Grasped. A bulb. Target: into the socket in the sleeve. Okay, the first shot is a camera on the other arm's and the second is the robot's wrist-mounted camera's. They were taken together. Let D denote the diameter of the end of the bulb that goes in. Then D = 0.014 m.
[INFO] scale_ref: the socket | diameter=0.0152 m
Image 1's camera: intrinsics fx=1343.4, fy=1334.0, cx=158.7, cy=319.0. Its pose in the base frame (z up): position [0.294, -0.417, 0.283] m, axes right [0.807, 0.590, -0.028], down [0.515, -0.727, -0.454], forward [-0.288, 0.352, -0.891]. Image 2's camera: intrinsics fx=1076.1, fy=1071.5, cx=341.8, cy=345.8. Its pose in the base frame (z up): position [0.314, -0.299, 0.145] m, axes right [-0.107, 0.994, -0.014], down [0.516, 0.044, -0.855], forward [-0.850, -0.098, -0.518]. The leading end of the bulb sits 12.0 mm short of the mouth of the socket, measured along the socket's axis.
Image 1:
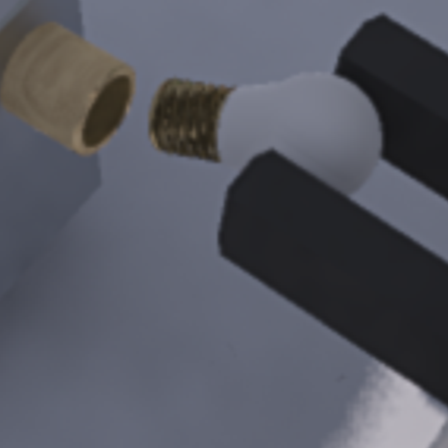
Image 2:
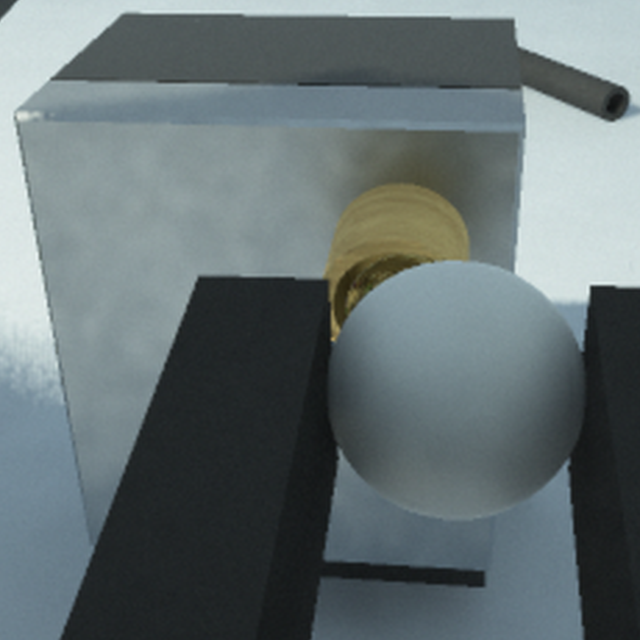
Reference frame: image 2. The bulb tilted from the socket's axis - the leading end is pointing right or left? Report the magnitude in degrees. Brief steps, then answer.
Leading end at [403, 310]
30 mm back along its center line: [457, 393]
If it were straight, that would be at [383, 473]
The difference has a component of 61.8 px right
At about 11.36 px/mm, that's 61.8 / 11.36 = 5.4 mm
Its tail end leans asin(5.4 / 30) = 10° that way, so its leading end points left
=> 10° left
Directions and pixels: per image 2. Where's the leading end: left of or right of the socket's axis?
right
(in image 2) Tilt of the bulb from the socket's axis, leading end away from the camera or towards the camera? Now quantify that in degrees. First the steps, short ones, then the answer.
Leading end at [403, 310]
30 mm back along its center line: [457, 393]
If it were straight, that would be at [383, 473]
The difference has a component of 76.9 px towards the camera
At about 9.18 px/mm, that's 76.9 / 9.18 = 8.4 mm
Its tail end leans asin(8.4 / 30) = 16° that way, so its leading end points away from the camera
=> 16° away
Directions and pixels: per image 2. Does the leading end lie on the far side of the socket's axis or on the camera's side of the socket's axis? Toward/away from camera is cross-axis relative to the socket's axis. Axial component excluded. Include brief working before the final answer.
Image 2: leading end at [403, 310], socket at [392, 307]
Image 1: leading end at [165, 114], socket at [107, 111]
Let g be the gap along the axis, d the offset away from image 2's camera, and s the offset to the right in image 2
s ≈ 1.3 mm
In image 2 it looks 0.2 mm out along the axis: 0.49 g + 0.87 d - 0.01 s = 0.2
In image 1 it looks 9.2 mm out along the axis: 0.92 g + 0.33 d + 0.22 s = 9.2
Solving: g = 12.0 mm, d = -6.5 mm
=> camera's side
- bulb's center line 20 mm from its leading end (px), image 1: [266, 132]
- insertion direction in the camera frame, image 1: [-0.81, -0.52, 0.29]
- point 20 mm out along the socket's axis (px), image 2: [380, 395]
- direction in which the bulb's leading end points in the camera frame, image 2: [-0.10, -0.27, 0.96]
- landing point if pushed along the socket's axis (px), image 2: [409, 263]
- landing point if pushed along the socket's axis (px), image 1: [111, 83]
